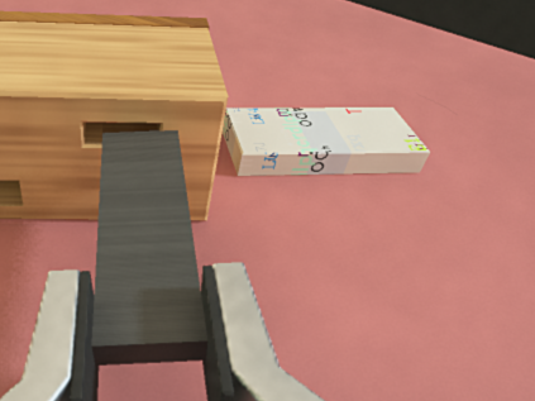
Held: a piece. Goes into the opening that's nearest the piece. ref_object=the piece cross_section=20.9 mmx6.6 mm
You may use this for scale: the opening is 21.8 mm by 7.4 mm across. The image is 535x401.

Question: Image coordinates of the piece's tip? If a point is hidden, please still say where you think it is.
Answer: (140, 141)

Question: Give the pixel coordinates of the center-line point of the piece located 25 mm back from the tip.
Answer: (143, 198)

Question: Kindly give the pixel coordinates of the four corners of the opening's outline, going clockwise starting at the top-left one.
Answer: (82, 123), (160, 124), (159, 147), (84, 145)

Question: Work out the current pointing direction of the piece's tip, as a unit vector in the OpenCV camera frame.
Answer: [-0.04, -0.70, 0.71]

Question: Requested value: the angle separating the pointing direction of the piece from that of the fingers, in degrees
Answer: 0°

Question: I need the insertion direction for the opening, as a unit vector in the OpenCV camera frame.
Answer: [-0.04, -0.70, 0.71]

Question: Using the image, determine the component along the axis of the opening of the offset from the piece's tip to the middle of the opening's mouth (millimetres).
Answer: 3 mm

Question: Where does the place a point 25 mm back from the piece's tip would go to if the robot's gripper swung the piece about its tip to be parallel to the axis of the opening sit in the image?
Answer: (143, 198)

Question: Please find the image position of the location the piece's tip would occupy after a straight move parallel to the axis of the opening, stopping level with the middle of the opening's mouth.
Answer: (140, 136)

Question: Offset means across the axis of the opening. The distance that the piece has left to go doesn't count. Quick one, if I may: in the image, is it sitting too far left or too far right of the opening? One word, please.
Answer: right

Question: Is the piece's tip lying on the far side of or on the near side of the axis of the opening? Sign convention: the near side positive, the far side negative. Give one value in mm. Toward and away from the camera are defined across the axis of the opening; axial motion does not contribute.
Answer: 0

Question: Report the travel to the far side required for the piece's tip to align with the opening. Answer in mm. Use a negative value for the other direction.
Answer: 0

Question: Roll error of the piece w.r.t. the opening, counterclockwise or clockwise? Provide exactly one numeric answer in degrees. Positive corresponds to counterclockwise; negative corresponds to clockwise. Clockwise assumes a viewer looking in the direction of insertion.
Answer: 4

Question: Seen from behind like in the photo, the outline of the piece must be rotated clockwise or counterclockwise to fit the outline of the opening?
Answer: clockwise
